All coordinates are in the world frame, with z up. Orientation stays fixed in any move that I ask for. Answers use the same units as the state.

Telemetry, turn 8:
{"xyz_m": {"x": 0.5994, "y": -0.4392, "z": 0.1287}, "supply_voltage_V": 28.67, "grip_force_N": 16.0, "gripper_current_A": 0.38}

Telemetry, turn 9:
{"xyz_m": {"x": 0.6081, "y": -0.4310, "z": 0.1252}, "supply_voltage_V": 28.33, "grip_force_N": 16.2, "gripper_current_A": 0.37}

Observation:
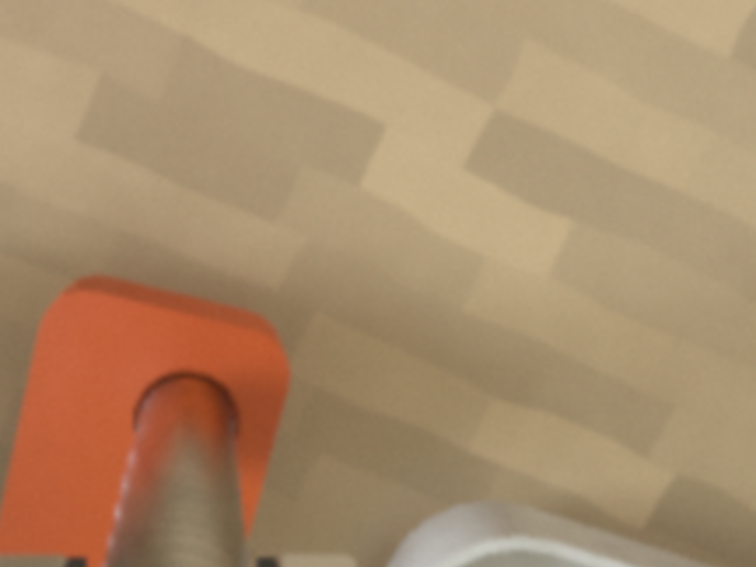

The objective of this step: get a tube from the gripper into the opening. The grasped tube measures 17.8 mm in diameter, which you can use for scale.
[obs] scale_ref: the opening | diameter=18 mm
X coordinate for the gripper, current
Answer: 0.6081
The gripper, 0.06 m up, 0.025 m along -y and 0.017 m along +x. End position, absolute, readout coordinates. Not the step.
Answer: {"x": 0.6251, "y": -0.4560, "z": 0.1852}
